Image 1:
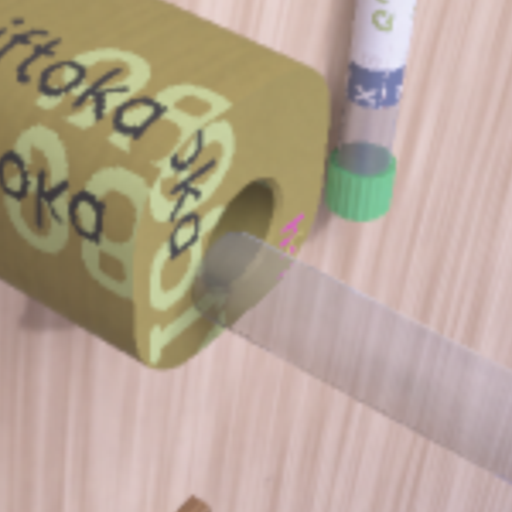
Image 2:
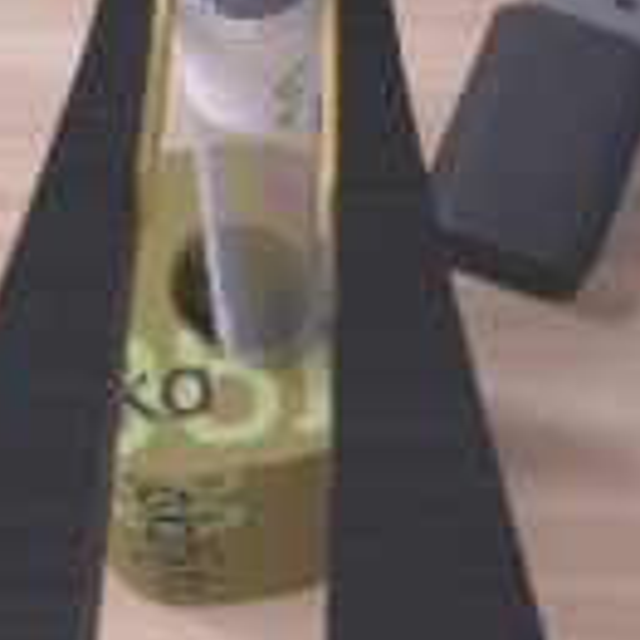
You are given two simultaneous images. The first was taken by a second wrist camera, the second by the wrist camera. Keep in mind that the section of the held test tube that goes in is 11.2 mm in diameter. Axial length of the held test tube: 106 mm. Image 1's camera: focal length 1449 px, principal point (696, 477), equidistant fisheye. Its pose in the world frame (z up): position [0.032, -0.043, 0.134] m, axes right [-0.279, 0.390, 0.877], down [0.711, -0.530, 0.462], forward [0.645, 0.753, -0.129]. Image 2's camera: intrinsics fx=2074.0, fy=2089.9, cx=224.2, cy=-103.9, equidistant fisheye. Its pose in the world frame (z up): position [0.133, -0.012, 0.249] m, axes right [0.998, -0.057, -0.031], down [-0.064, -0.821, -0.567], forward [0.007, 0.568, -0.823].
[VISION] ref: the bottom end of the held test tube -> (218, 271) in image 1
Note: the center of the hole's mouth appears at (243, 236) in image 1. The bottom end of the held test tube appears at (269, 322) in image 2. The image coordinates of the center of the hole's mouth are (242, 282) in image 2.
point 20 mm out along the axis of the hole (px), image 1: (378, 307)
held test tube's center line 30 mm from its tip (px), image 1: (425, 381)
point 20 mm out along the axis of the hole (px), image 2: (237, 196)
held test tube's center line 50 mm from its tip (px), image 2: (255, 86)
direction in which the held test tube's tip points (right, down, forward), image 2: [0.04, 0.56, 0.83]
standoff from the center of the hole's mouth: 0.2 mm
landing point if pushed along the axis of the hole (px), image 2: (269, 323)
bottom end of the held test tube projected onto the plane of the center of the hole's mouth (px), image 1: (216, 270)
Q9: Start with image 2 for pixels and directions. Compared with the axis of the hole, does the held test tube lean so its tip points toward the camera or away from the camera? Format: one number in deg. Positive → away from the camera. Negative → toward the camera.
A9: 0
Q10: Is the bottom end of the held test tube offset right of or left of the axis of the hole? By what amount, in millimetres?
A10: right, 2.6 mm
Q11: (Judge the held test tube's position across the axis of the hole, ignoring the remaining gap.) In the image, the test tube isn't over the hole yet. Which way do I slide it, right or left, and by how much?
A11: Left, 2.6 mm
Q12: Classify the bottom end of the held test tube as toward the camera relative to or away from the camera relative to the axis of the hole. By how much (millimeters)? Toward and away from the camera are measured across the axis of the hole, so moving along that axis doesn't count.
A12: toward, 4.8 mm
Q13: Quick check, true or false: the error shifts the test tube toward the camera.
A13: True
